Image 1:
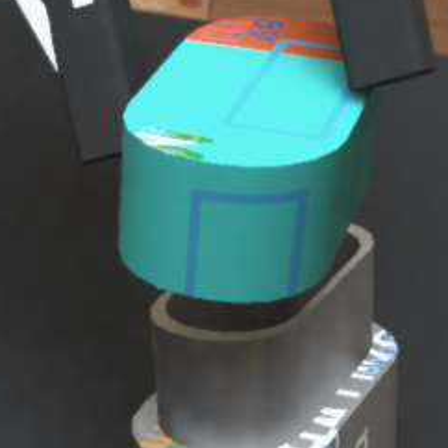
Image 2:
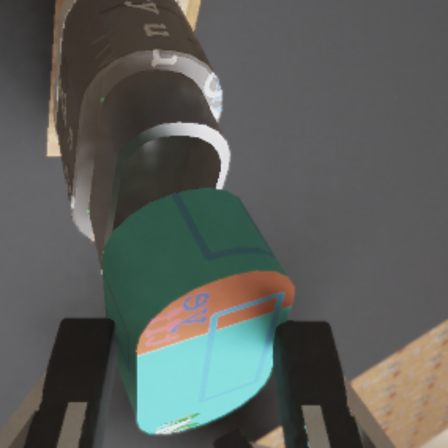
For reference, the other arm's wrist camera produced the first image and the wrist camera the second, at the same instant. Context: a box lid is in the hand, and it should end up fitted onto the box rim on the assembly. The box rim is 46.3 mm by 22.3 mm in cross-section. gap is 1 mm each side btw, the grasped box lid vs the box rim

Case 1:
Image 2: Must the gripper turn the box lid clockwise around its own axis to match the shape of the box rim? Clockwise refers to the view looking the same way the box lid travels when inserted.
Yes

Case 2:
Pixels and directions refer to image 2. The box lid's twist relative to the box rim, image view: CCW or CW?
CCW

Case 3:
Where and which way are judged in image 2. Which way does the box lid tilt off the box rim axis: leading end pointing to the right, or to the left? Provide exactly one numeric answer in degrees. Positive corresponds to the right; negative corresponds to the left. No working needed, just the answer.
-6.9

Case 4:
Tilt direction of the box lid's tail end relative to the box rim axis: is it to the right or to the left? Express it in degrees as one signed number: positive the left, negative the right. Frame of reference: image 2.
-6.9

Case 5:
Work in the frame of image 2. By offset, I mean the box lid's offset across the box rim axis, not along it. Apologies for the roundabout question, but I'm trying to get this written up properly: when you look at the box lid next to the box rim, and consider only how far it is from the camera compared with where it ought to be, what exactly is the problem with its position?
It's too far from the camera

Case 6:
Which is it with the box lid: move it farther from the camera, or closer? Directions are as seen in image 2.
Move it closer to the camera, 6.1 mm.

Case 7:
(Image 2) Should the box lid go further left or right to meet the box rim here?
right

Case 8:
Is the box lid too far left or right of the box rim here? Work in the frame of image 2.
left

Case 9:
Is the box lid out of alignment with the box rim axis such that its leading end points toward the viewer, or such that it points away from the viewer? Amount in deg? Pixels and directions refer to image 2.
Toward, 5.8°

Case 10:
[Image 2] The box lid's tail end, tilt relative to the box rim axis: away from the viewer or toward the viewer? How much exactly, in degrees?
Away, 5.8°

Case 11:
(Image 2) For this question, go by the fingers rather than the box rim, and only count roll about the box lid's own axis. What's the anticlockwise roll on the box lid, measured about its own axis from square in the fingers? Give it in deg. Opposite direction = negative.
-3.6
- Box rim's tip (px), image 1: (265, 273)
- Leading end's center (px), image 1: (248, 211)
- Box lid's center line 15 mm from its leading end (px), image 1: (258, 110)
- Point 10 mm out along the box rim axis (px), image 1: (264, 210)
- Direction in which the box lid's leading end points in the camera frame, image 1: [0.00, 0.81, 0.59]
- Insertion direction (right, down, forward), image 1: [0.10, 0.87, 0.48]
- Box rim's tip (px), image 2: (162, 217)
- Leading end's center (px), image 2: (173, 283)
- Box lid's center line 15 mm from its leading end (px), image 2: (202, 345)
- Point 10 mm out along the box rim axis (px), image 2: (173, 252)
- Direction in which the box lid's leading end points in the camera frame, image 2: [-0.38, -0.72, 0.58]
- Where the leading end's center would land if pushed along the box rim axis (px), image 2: (159, 239)
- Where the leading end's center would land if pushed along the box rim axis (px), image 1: (251, 291)
